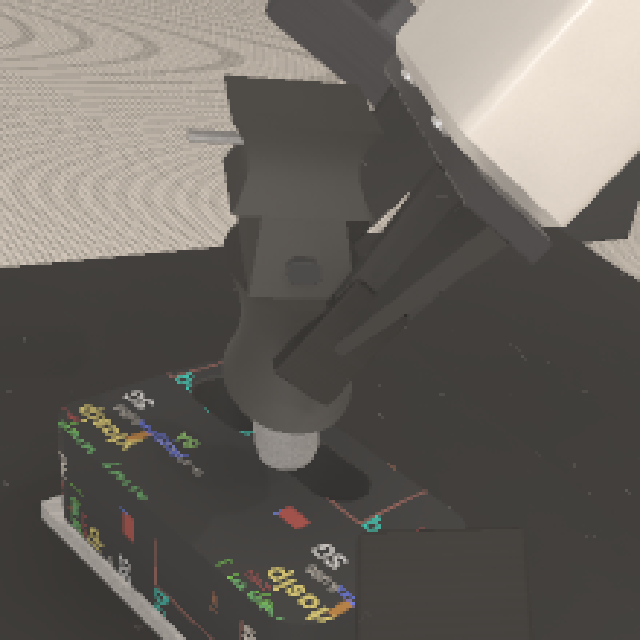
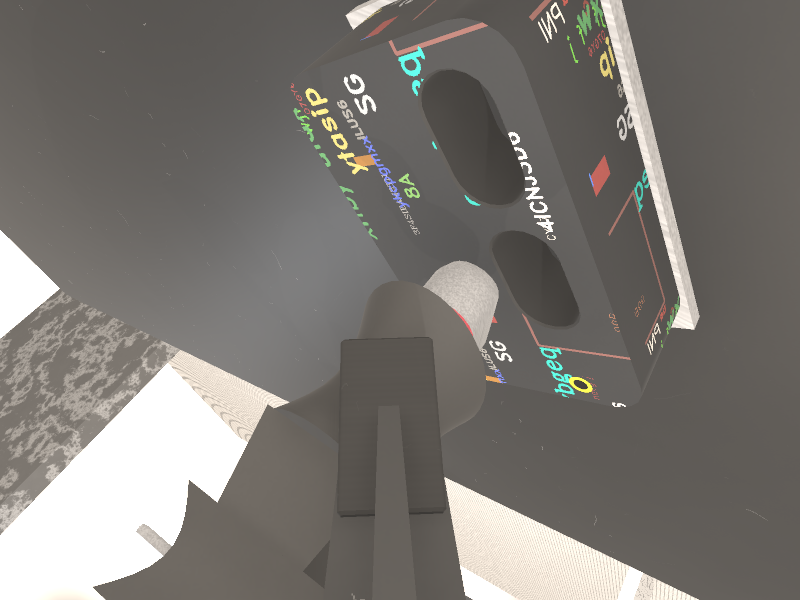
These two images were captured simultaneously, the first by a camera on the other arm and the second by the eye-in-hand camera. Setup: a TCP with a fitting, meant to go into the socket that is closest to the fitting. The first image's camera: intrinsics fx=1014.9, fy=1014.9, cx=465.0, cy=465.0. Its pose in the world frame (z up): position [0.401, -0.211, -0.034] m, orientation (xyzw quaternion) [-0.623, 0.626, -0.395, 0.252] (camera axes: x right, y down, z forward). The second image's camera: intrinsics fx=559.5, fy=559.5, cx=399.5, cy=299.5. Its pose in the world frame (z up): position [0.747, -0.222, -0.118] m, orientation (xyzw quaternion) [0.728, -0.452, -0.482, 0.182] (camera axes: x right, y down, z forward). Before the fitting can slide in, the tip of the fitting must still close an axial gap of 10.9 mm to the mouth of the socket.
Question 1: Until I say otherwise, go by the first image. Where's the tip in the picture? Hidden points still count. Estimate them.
(283, 441)
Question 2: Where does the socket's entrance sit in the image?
(322, 468)
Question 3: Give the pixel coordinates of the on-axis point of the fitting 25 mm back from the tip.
(287, 360)
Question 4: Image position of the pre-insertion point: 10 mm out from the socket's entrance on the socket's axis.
(325, 438)
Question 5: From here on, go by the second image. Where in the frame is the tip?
(469, 298)
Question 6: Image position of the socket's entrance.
(534, 283)
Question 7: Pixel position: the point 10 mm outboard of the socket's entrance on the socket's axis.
(516, 312)
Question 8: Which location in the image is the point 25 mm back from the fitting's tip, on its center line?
(412, 374)
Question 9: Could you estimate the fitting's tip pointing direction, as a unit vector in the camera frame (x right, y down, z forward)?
[0.57, -0.68, 0.47]
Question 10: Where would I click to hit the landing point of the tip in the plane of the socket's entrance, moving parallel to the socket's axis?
(489, 268)
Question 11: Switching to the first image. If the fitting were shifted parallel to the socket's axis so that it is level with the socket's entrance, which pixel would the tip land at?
(280, 473)
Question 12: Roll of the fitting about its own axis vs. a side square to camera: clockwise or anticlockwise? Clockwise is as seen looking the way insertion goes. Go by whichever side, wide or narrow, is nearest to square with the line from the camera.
Anticlockwise
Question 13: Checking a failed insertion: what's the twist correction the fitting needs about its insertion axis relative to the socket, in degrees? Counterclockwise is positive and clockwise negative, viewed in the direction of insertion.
33°
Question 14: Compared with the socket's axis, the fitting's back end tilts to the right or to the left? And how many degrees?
Left, 2°
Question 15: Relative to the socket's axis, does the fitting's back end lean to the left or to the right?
Left
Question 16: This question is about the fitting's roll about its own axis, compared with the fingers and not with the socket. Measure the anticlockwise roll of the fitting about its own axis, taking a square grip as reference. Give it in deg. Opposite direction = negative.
0
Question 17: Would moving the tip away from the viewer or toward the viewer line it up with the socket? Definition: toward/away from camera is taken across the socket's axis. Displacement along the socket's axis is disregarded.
Away
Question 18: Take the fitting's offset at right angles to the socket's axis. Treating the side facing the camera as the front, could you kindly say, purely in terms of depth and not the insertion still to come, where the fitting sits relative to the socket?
In front of it
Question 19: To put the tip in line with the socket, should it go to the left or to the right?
Right
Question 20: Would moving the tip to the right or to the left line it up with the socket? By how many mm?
Right, 11 mm
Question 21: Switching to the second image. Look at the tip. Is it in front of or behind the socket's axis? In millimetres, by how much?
Behind, 5 mm
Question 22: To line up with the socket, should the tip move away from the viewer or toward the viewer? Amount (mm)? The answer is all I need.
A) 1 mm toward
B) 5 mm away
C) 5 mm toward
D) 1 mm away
C
